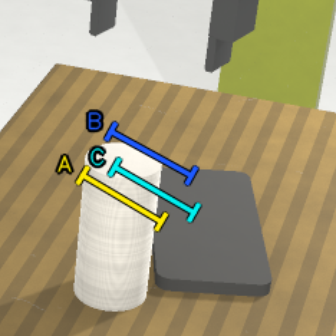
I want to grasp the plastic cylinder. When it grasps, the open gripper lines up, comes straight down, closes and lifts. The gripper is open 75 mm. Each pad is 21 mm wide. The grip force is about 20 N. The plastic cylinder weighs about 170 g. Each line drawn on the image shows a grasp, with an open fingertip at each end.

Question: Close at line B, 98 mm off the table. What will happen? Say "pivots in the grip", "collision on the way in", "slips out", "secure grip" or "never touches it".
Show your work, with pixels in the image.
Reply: Open fingertips: (111, 131) and (191, 175)
Way in: clear.
The fingers overlap it by 2 mm from their tips.
They meet a corner or a slope.
That's too steep for friction to hold.
Answer: slips out
